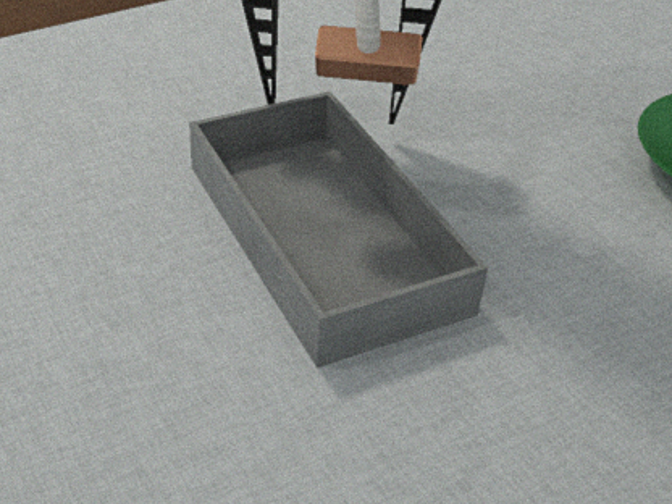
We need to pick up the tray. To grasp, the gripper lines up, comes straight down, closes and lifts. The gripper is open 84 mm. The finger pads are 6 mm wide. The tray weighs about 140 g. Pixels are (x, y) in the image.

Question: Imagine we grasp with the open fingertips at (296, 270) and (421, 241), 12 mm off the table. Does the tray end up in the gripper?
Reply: No
